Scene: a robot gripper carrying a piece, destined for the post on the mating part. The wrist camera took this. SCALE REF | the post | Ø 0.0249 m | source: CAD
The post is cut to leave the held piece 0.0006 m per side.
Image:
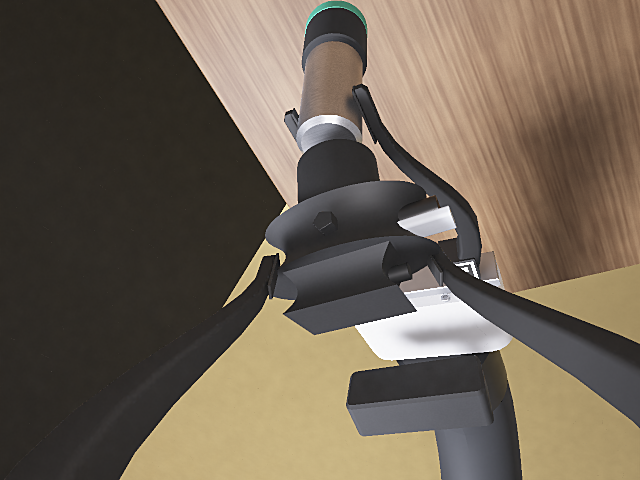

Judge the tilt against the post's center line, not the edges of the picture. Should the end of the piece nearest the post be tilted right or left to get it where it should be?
right
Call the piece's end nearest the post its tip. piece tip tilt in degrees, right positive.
-6
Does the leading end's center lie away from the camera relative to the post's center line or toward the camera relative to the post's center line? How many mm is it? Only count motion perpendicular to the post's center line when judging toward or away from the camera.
Away, 3.3 mm
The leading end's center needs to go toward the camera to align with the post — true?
Yes
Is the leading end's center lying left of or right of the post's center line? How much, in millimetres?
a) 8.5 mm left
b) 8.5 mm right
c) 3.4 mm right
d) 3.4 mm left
c
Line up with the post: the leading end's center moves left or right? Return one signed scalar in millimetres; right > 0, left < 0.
-3.4
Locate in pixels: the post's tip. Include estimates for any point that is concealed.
[328, 144]
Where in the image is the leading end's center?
[336, 168]
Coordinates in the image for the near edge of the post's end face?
[329, 123]
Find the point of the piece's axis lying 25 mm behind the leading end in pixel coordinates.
[342, 223]
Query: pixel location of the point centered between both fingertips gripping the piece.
[349, 253]
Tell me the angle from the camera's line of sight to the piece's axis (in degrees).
47°
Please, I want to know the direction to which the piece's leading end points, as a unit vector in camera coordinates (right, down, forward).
[-0.05, -0.83, 0.55]
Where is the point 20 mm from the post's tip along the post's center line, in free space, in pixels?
[326, 185]
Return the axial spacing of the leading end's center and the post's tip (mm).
8.5 mm
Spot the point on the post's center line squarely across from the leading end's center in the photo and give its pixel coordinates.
[327, 161]
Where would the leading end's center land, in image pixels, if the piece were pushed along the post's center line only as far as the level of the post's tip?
[337, 151]
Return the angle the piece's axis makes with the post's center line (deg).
6°
